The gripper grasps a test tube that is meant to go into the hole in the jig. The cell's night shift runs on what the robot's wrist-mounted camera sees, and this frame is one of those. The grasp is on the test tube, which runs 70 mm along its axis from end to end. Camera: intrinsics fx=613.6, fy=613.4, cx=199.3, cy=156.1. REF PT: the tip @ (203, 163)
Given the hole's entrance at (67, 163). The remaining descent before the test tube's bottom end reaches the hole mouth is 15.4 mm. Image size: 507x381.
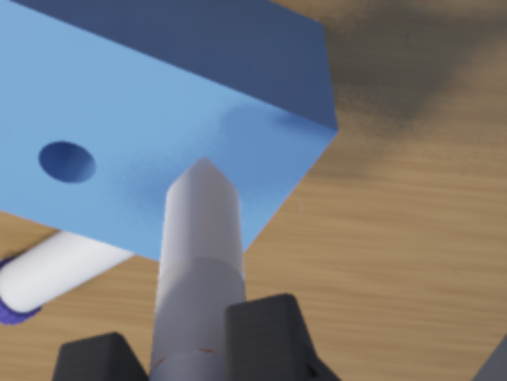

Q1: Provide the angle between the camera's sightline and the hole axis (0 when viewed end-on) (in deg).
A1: 45.8
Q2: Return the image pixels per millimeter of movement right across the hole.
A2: 4.2
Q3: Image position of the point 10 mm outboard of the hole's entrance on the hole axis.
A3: (57, 192)
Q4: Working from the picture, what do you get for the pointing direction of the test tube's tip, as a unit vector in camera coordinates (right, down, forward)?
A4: [0.02, -0.56, 0.83]
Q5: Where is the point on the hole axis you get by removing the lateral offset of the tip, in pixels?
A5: (51, 209)
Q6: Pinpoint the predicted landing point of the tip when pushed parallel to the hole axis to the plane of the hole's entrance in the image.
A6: (208, 116)
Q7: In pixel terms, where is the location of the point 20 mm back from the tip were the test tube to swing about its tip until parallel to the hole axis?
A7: (196, 239)
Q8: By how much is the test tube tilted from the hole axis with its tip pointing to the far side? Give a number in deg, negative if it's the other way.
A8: +9.2
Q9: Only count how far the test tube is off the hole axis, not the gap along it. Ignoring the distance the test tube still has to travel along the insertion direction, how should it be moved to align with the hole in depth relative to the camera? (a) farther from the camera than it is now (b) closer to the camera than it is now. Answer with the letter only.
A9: a
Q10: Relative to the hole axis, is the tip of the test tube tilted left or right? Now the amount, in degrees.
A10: 1.0° left
